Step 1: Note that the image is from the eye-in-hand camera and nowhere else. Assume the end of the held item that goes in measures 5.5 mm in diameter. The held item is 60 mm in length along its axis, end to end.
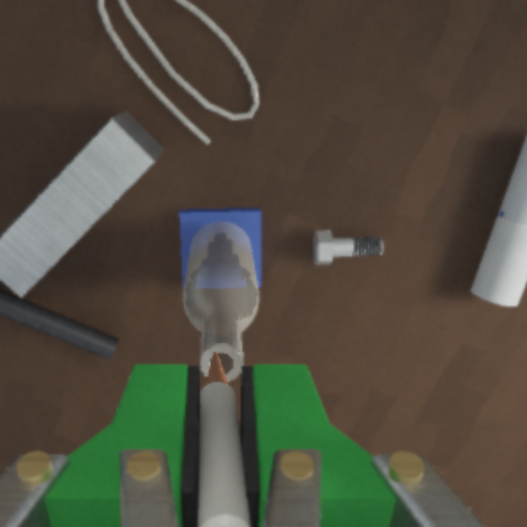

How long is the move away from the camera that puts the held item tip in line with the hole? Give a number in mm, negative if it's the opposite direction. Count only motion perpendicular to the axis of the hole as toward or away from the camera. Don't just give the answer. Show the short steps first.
Leading end at (215, 354), hole at (221, 364)
Gap along the axis ≈ 13.9 mm
Pushed straight in, it lands at (215, 329)
Its miss has a component of 34.6 px closer to the camera
Scale that way ≈ 3.7 px/mm
Offset = 34.6 / 3.7 = 9.4 mm
Answer: 9.4
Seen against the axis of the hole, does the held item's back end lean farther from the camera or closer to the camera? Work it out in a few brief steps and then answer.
If it were straight, the held item would be seen about 26° from end-on
It's seen about 24° from end-on
Its back end leans 26 - 24 = 2° closer to the camera, so its leading end points farther from the camera
Answer: Closer
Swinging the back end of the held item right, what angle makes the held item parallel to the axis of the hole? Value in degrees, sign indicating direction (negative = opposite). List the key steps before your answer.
Leading end at (215, 354)
50 mm back along its center line: (222, 494)
If it were straight, that would be at (212, 506)
The difference has a component of 10.3 px right
At about 6.92 px/mm, that's 10.3 / 6.92 = 1.5 mm
Its back end leans asin(1.5 / 50) = 2° that way, so its leading end points left
Answer: -2
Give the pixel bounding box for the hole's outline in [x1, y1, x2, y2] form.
[209, 352, 233, 375]
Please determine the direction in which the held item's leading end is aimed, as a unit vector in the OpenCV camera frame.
[-0.03, -0.29, 0.96]
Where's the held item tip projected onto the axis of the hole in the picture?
(221, 391)
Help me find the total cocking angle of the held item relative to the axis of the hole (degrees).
3
